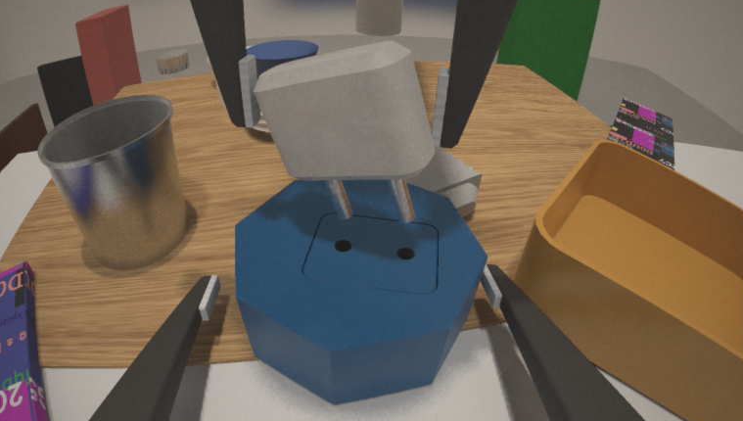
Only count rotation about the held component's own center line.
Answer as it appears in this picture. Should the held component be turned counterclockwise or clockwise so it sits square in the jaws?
counterclockwise
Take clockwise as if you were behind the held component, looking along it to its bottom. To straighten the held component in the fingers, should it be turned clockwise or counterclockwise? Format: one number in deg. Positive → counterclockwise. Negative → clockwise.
16
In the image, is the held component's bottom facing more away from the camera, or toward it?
away
